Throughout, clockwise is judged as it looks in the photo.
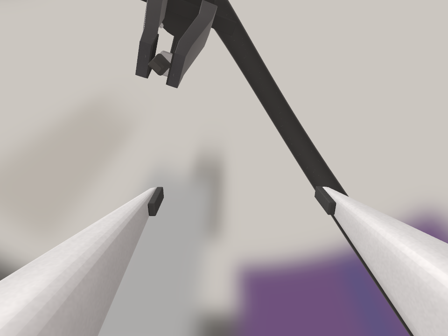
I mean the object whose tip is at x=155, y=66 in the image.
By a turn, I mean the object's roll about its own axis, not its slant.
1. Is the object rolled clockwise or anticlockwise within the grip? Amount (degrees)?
clockwise, 29°
